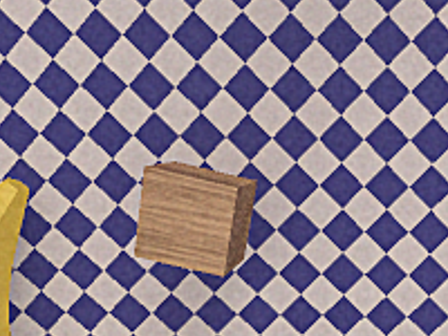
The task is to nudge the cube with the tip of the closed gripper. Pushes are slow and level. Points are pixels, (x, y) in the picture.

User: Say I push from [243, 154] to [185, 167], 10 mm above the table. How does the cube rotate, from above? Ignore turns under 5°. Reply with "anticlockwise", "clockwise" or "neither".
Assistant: anticlockwise
